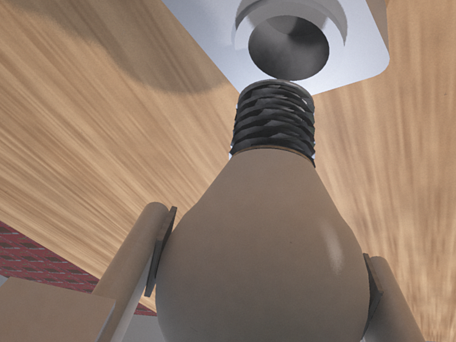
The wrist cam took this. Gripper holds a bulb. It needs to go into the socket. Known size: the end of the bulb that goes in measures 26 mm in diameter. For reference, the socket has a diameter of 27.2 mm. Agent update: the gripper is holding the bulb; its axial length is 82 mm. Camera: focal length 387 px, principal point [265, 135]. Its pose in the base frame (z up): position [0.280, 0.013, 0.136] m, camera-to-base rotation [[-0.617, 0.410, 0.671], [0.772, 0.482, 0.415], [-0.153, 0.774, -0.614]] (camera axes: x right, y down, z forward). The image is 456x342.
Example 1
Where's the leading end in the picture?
[275, 103]
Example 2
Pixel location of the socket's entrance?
[288, 50]
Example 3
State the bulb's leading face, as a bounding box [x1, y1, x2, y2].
[240, 78, 311, 124]
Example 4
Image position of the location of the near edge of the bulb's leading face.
[280, 79]
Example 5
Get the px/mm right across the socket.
3.0
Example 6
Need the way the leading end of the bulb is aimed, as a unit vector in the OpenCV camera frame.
[0.07, -0.82, 0.57]
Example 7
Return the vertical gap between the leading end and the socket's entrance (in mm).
15 mm
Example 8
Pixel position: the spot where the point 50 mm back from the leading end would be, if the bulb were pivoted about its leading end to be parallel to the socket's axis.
[248, 248]
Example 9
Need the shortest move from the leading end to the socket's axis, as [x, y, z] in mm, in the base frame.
[-8.7, -4.7, 0.0]
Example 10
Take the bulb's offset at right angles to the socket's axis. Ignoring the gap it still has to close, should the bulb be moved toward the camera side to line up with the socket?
Yes
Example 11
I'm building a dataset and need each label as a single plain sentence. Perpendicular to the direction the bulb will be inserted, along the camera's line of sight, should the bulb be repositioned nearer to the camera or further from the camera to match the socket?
It should be repositioned nearer to the camera.
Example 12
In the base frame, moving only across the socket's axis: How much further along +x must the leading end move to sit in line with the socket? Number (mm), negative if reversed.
-9
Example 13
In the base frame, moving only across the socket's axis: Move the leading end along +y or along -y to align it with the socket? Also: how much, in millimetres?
-y, 5 mm
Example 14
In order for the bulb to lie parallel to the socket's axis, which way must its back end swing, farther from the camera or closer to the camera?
Closer
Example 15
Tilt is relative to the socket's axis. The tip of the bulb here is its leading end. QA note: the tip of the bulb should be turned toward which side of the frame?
Right
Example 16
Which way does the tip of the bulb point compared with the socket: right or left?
Left
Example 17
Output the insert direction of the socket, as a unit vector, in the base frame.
[0.00, 0.00, -1.00]
